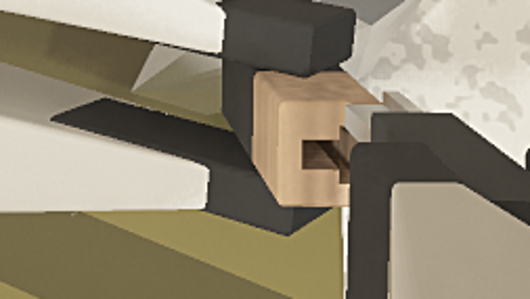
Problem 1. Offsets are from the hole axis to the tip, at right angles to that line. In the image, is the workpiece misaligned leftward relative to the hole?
No
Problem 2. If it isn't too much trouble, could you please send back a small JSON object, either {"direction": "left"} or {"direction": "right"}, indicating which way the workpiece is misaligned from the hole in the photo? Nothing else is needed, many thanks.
{"direction": "right"}
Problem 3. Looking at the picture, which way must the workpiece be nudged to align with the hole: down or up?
Down
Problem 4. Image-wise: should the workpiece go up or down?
Down
